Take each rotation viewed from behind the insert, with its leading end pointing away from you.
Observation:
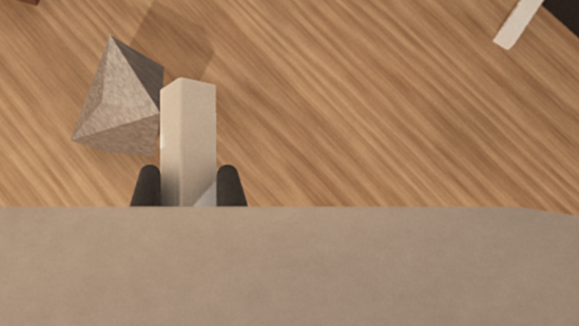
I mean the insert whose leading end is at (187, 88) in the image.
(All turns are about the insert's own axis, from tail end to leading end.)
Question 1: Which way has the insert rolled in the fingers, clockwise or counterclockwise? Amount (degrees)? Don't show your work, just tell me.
31 degrees clockwise
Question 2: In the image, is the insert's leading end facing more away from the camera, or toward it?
Away
